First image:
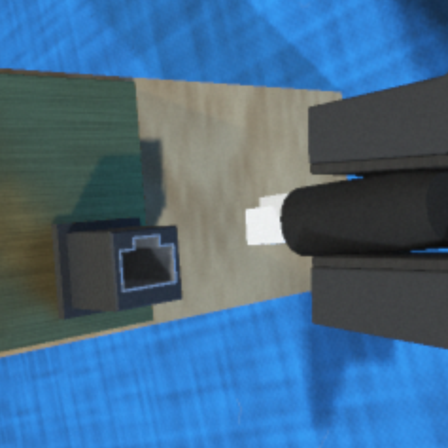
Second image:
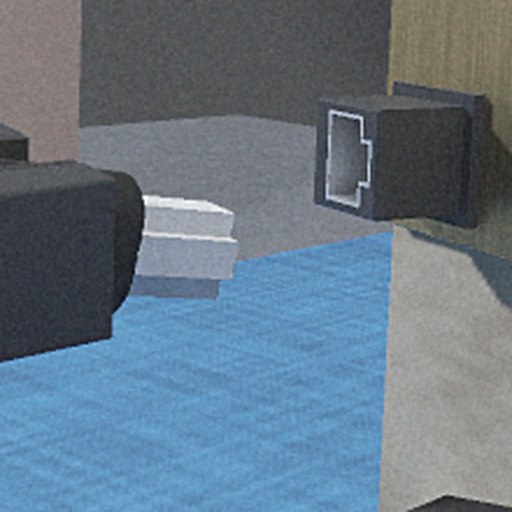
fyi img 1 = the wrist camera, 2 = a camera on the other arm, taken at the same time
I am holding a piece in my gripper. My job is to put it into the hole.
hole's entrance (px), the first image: (148, 267)
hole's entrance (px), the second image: (344, 158)
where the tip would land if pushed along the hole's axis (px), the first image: (185, 228)
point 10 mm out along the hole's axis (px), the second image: (287, 161)
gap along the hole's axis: 26 mm
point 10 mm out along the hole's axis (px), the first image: (179, 267)
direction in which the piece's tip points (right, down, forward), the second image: [0.73, 0.13, 0.67]

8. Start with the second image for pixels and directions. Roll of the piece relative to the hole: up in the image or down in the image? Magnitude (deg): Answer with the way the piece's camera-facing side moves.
down, 3°

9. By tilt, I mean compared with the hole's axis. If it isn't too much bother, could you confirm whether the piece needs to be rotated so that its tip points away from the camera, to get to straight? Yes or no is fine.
No

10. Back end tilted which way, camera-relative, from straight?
Toward the camera.
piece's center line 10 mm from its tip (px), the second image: (149, 245)
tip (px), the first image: (271, 226)
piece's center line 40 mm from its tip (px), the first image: (421, 210)
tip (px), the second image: (213, 250)

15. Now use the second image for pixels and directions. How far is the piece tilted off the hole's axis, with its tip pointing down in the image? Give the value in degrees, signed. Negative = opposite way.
8

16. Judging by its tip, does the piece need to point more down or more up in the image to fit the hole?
up

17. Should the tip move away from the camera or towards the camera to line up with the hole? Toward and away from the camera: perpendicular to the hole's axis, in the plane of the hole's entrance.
away
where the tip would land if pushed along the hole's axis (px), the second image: (369, 234)
